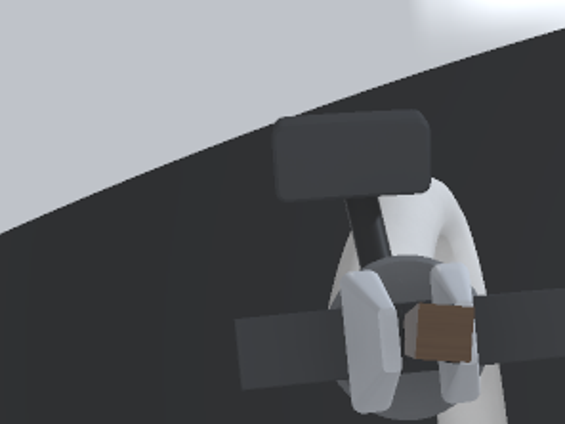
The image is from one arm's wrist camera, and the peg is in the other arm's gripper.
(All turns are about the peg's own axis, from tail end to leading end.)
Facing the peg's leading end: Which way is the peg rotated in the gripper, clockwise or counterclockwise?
Clockwise
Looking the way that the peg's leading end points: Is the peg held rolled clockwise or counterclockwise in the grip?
Counterclockwise
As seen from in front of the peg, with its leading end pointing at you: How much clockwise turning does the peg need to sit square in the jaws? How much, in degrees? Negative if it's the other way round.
-10
